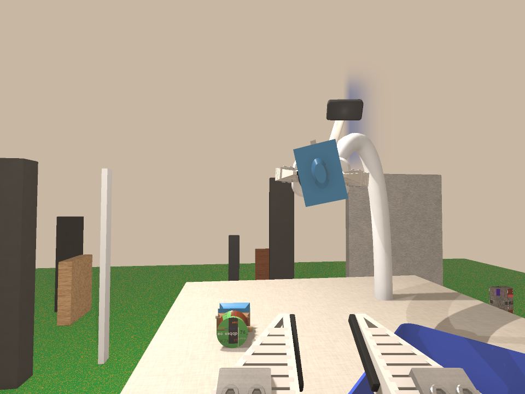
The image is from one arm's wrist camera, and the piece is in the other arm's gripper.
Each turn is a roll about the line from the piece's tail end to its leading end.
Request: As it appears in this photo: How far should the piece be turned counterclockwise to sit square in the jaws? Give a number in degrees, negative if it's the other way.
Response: -16

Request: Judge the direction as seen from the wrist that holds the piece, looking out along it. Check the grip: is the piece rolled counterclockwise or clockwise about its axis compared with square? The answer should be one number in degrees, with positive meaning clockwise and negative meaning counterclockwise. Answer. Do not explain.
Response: 16

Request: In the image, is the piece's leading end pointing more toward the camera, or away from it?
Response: Toward

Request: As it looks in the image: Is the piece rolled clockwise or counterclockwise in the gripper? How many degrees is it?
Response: Counterclockwise, 16°
